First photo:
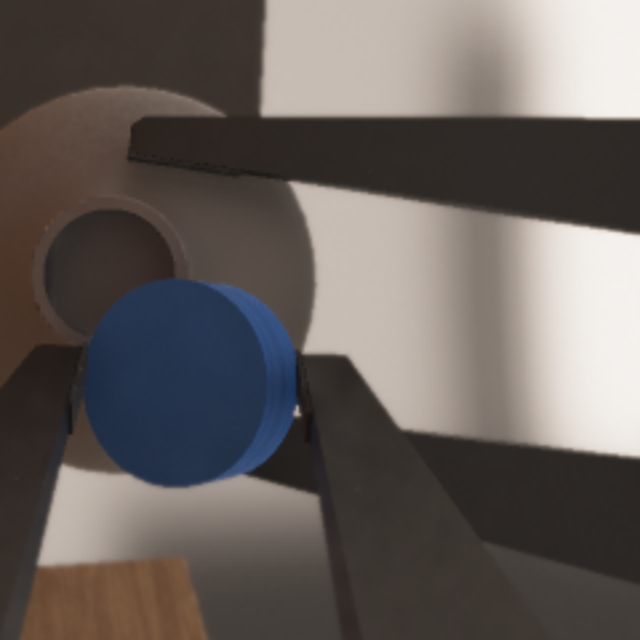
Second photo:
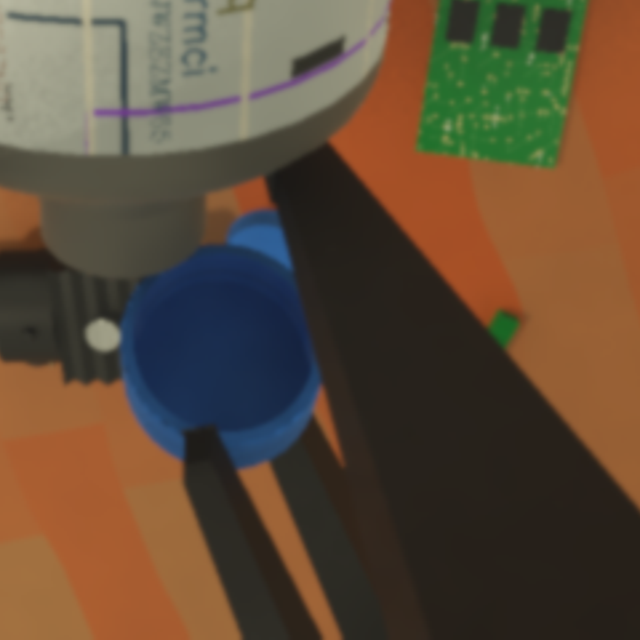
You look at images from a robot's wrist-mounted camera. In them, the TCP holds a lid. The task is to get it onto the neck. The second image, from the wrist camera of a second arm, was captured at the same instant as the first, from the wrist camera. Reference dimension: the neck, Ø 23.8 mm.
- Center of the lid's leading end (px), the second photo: (223, 338)
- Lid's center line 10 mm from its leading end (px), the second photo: (220, 364)
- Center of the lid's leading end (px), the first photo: (208, 380)
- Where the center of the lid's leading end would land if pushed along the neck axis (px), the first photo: (208, 378)
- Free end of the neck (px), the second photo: (123, 225)
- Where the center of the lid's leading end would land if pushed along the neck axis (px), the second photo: (224, 302)
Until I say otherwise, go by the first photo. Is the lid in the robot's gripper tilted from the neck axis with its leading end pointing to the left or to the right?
Right
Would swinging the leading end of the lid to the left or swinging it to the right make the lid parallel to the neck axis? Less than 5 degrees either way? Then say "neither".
Left
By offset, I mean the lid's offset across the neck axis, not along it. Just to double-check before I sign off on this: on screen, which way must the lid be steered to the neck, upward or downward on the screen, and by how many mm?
Upward, 15.2 mm
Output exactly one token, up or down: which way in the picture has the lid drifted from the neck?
down
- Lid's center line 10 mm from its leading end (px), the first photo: (176, 382)
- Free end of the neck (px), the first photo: (109, 274)
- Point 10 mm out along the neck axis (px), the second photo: (124, 280)
